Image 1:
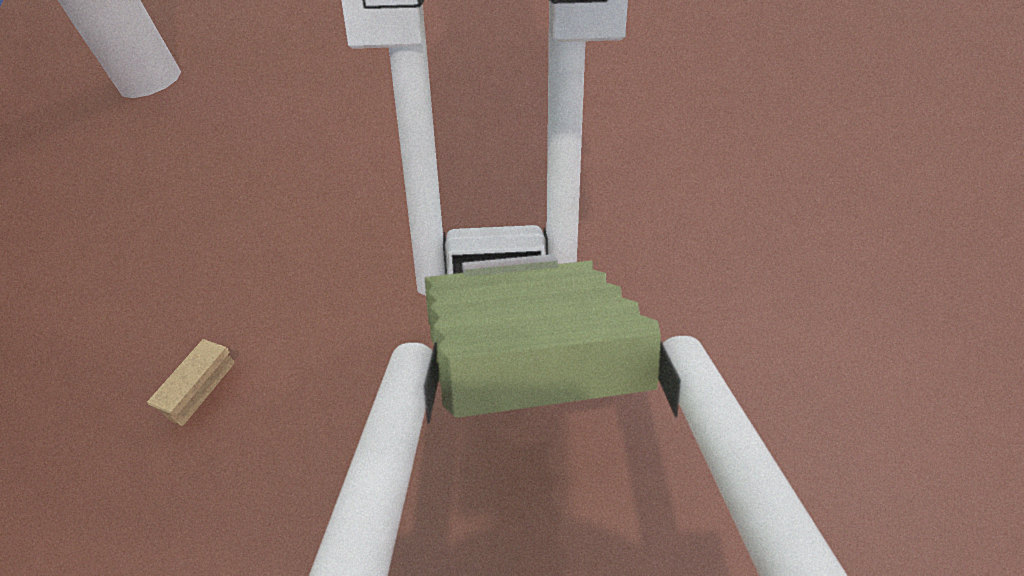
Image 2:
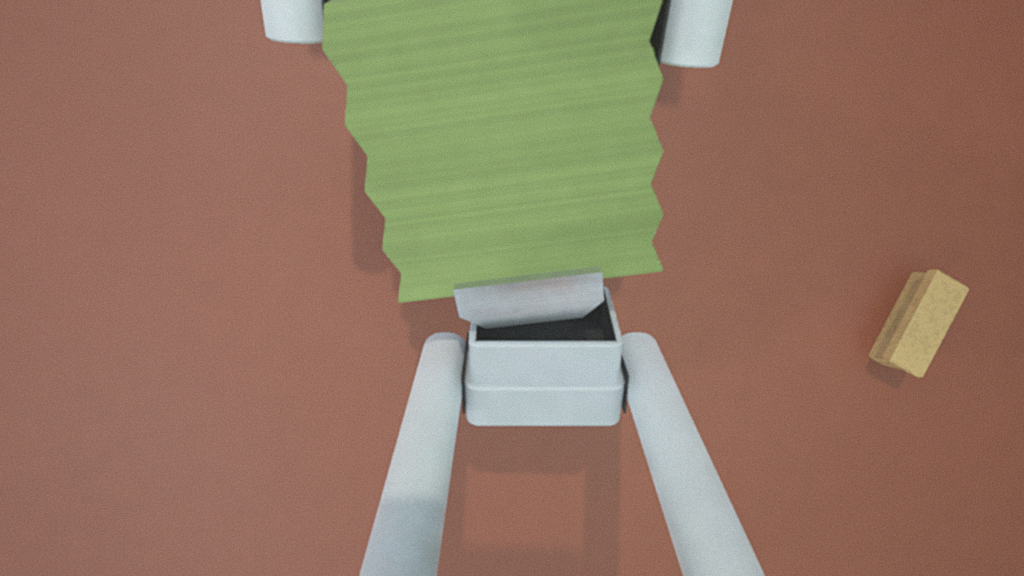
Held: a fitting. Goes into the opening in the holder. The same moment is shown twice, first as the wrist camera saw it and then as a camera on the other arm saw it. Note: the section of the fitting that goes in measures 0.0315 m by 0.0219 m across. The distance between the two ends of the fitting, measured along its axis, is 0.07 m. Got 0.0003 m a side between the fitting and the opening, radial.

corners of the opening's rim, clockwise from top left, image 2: x=479, y=288, x=604, y=288, x=617, y=341, x=475, y=341
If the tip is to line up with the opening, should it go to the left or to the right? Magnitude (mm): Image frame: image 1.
left, 3 mm
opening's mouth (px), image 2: x=543, y=313
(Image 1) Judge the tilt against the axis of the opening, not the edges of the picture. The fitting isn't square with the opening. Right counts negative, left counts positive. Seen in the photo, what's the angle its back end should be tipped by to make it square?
8°
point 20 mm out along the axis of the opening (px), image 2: x=546, y=239
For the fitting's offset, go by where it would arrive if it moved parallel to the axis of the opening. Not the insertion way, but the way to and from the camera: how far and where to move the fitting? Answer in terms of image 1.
1 mm farther from the camera
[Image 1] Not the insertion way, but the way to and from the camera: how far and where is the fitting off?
1 mm too close to the camera
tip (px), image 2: x=532, y=303
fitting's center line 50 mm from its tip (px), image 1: x=539, y=341
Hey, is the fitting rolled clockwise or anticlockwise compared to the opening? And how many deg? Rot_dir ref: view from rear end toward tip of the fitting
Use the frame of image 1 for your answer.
0 deg
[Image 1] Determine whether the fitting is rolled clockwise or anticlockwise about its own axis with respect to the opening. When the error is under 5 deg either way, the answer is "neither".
neither
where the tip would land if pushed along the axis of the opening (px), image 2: x=532, y=315
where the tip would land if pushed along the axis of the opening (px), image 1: x=505, y=279
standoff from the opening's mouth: 3 mm
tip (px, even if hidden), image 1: x=505, y=282
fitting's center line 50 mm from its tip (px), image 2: x=501, y=91
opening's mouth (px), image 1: x=497, y=282
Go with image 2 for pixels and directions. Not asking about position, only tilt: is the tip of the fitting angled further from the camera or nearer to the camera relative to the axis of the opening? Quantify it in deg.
further, 1 deg
